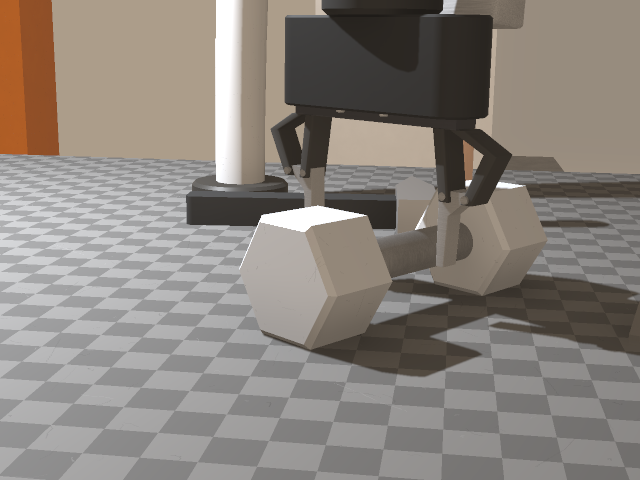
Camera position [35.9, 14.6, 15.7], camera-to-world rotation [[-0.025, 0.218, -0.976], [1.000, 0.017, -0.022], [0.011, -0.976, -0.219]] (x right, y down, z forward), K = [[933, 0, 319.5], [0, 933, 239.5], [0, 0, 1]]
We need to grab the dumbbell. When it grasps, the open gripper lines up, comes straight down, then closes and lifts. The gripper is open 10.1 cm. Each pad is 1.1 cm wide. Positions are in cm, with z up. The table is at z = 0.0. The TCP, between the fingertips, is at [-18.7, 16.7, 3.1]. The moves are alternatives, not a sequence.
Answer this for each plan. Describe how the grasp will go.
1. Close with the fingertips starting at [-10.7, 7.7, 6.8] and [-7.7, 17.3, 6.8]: The fingers miss it, and close on air.
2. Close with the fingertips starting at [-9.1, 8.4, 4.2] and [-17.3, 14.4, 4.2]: It slips out of the fingers as they lift.
